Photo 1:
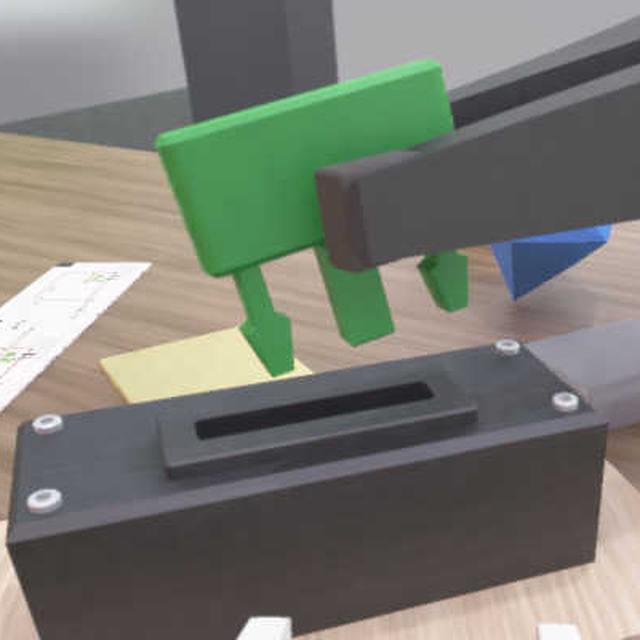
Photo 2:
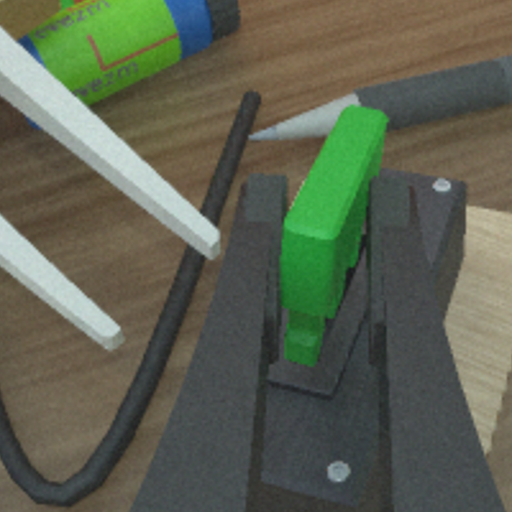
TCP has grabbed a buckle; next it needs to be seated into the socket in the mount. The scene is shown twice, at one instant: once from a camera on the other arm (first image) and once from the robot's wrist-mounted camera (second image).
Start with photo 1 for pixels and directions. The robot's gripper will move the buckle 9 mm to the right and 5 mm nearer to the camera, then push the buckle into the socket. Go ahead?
Not yet. That move goes the wrong way. Tilt the buckle's upper end 12° to the right and 5° nearer to the camera, pivoting on its leading end. Turn it 3° clockwise, as seen from its upper end. Shift the buckle 9 mm to the left and 5 mm nearer to the camera. Then guide it straight in.
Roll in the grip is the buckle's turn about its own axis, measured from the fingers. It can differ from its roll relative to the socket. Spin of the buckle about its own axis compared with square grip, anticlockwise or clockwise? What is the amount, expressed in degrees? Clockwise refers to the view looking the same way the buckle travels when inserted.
15° clockwise
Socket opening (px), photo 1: [317, 409]
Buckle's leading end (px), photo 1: [368, 336]
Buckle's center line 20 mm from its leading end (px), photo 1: [332, 212]
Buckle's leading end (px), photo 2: [323, 304]
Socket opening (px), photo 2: [329, 294]
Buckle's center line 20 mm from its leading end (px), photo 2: [332, 230]
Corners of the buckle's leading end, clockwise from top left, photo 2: [330, 250], [357, 257], [314, 367], [283, 358]
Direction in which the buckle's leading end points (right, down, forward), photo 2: [-0.08, 0.80, 0.59]
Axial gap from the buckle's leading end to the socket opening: 10 mm
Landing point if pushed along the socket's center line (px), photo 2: [327, 332]
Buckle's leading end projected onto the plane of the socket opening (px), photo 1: [372, 391]
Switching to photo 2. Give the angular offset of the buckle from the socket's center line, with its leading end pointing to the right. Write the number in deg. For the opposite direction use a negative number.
-11
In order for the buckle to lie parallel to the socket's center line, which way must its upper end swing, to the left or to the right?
Left
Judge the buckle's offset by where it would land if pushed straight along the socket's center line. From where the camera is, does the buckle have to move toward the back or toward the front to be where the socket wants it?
back
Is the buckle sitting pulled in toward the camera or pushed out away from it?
Pulled in toward the camera, 10 mm.
